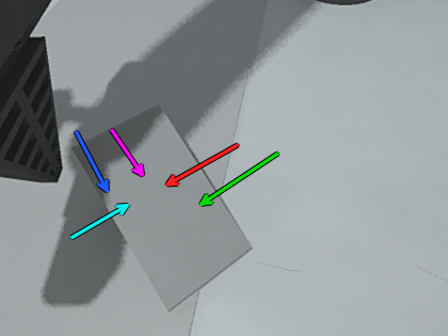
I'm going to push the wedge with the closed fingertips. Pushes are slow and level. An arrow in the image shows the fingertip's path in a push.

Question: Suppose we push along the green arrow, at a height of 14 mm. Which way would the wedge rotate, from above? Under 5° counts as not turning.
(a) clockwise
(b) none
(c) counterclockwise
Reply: a
